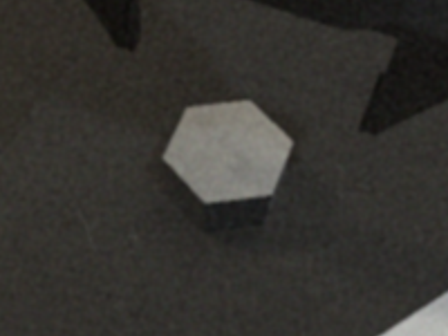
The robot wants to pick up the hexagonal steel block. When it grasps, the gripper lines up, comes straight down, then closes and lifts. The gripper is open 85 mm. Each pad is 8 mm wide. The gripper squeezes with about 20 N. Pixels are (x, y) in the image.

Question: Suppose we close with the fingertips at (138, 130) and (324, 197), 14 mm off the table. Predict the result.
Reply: It's held firmly, and lifts cleanly.
